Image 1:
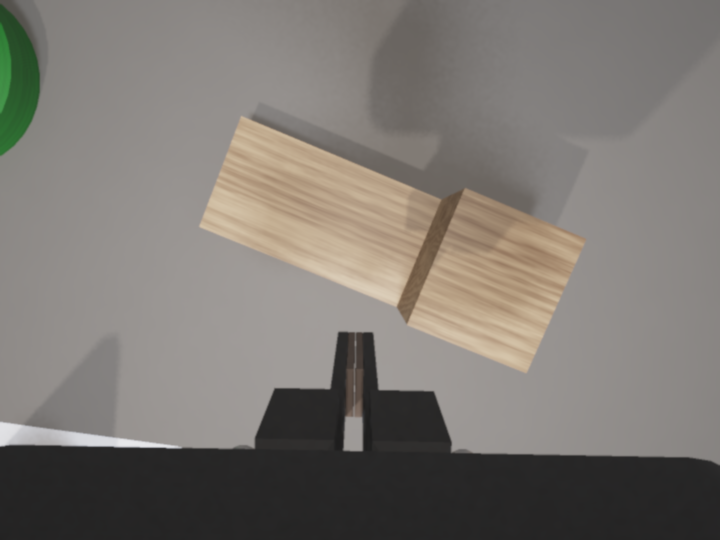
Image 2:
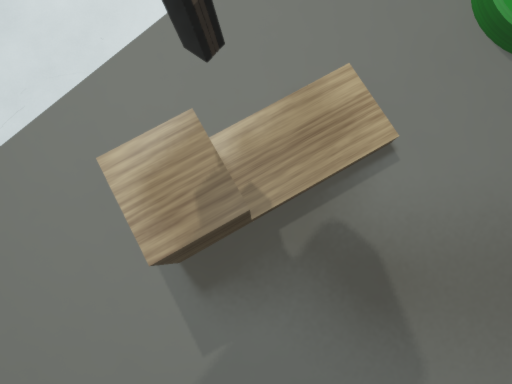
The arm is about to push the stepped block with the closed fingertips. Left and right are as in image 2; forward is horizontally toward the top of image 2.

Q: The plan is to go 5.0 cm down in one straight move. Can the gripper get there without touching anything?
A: Yes.
